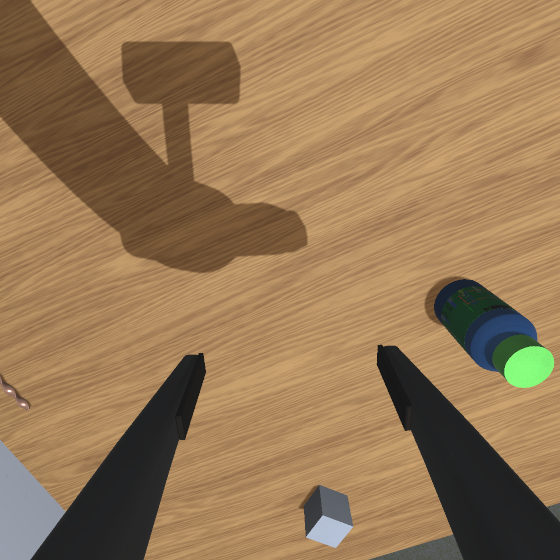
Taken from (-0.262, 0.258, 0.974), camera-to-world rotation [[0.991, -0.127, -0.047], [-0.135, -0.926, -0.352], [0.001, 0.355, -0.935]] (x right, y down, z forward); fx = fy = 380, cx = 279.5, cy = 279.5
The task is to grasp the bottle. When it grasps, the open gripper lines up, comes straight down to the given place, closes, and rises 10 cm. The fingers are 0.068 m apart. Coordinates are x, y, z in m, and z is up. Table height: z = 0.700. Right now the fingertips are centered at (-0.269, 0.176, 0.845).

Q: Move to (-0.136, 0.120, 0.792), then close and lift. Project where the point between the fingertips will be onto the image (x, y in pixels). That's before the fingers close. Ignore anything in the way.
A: (536, 364)

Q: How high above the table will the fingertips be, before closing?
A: 0.092 m

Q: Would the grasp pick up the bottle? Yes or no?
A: No
